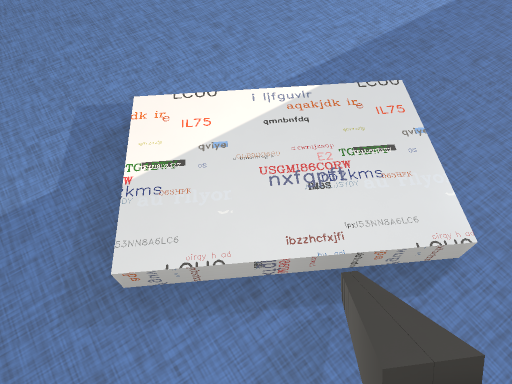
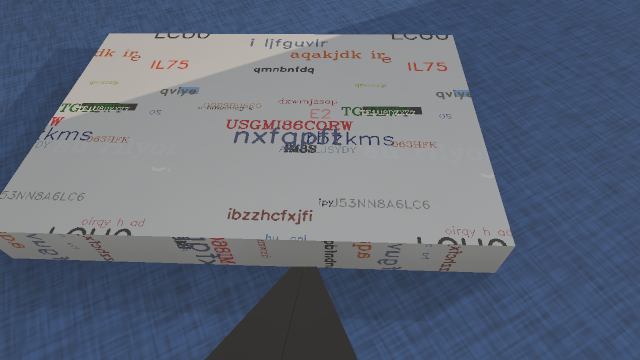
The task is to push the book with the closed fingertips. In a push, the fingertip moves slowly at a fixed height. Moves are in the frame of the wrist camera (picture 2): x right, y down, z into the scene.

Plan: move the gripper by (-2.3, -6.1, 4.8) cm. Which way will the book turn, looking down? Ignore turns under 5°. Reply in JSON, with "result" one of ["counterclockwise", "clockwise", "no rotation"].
{"result": "no rotation"}

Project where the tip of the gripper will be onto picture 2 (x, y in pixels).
(263, 141)

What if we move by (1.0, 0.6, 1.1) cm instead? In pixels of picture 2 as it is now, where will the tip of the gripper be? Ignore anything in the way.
(329, 292)

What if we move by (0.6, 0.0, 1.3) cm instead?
(319, 276)

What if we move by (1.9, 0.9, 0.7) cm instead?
(351, 303)
